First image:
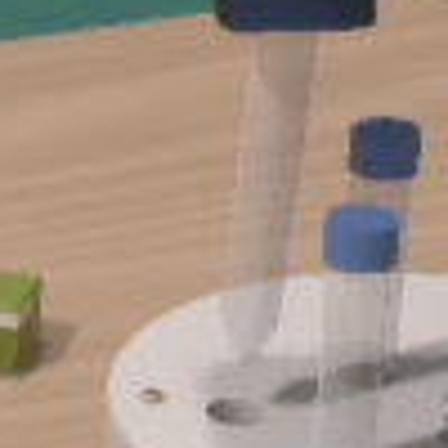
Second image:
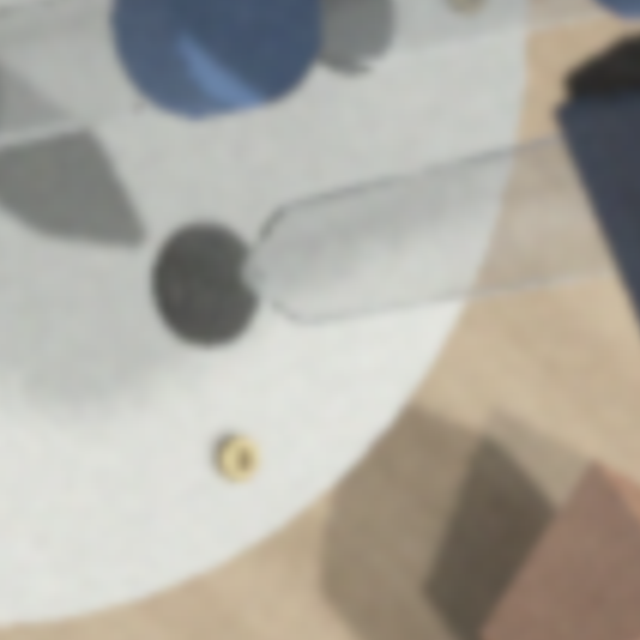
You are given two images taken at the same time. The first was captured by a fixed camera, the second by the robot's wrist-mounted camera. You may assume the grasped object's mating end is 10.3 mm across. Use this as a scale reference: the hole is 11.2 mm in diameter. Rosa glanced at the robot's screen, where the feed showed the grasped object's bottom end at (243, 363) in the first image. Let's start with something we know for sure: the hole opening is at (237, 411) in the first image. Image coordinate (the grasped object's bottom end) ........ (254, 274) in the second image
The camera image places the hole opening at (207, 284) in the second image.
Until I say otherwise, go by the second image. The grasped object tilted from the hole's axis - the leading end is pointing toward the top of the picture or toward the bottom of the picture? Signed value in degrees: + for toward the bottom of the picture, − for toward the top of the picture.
3
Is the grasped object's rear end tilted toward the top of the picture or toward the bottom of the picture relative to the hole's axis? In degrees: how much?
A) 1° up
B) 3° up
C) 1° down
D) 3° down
B
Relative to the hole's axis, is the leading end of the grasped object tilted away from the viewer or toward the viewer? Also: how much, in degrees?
2° away
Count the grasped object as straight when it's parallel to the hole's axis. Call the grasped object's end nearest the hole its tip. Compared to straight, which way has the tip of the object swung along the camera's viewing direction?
Away from the camera
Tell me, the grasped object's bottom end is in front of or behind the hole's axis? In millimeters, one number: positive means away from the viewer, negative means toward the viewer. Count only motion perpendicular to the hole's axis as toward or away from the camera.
-0.7
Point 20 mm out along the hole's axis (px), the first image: (244, 307)
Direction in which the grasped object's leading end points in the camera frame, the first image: [-0.08, 0.91, 0.42]
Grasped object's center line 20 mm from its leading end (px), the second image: (380, 247)
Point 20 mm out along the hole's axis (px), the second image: (334, 271)
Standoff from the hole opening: 9.1 mm
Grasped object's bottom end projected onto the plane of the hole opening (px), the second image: (199, 280)
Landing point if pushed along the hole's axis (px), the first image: (240, 410)
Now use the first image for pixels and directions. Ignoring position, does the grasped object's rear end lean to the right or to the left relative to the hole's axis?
Right
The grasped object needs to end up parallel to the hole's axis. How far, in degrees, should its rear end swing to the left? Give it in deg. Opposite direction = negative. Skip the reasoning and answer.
3
